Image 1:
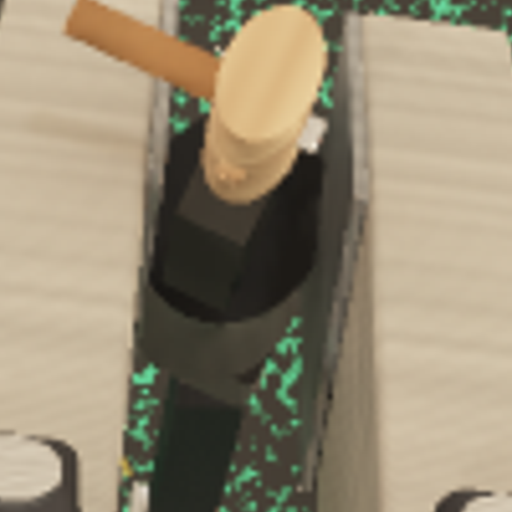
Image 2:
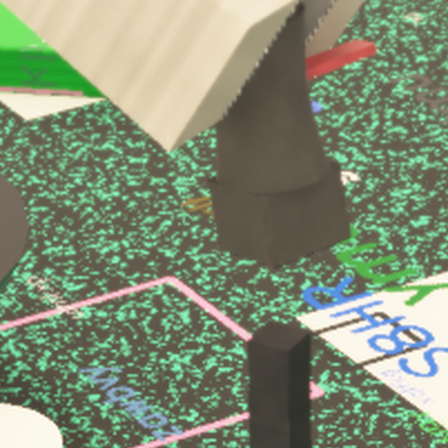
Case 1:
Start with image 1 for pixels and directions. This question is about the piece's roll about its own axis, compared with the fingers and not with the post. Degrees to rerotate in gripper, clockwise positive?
-19°

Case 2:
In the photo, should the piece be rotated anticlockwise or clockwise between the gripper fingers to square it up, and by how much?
It should be rotated 19° anticlockwise between the fingers.

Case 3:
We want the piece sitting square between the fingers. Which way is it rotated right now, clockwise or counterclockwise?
Right now it's rotated clockwise, by 19°.

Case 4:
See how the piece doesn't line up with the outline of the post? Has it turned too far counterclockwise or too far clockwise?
clockwise

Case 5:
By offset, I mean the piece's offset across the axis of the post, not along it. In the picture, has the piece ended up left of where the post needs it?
Yes

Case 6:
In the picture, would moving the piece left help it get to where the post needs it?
No

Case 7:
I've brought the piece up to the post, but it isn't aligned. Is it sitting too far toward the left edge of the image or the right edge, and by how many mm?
The left edge, 1 mm

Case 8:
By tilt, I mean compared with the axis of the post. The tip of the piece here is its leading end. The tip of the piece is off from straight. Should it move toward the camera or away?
toward
